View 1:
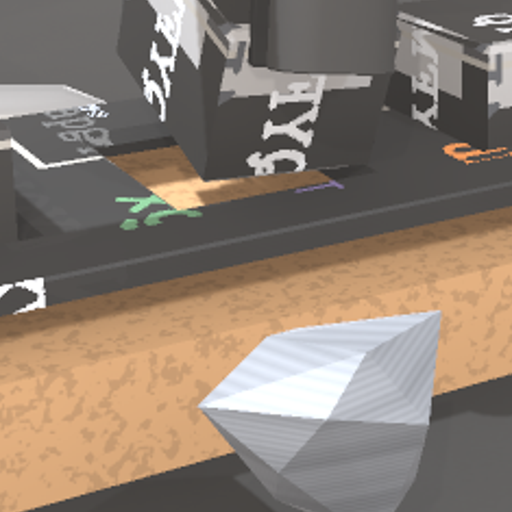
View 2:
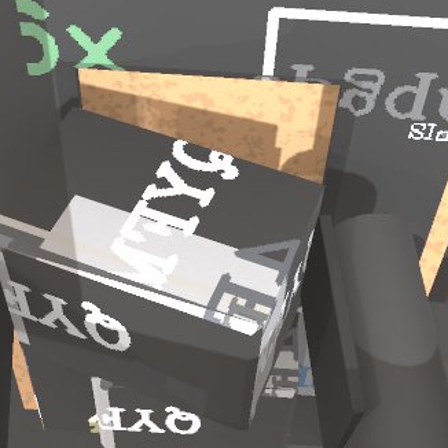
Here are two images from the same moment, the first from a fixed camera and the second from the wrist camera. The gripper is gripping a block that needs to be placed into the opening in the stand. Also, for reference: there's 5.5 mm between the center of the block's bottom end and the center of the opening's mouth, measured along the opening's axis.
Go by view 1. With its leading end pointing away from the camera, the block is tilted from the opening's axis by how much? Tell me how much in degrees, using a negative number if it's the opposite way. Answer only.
+16
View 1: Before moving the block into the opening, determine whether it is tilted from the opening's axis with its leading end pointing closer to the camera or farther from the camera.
Farther
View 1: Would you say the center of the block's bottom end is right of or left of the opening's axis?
Right
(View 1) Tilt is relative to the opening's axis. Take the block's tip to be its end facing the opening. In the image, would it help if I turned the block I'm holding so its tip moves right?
Yes
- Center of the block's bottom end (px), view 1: (239, 112)
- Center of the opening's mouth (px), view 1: (221, 153)
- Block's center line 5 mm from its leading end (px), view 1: (245, 80)
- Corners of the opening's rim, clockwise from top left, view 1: (92, 137), (251, 111), (357, 170), (184, 203)
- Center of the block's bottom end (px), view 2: (197, 206)
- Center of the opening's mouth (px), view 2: (205, 162)
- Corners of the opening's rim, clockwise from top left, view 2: (72, 76), (342, 93), (316, 233), (90, 219)
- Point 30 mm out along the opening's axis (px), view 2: (187, 356)
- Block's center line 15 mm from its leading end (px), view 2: (147, 296)
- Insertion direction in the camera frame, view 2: [0.04, -0.77, 0.63]
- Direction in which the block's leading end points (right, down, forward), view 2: [0.36, -0.75, 0.55]
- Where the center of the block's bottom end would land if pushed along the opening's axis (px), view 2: (199, 176)
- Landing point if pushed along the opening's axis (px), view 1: (240, 151)
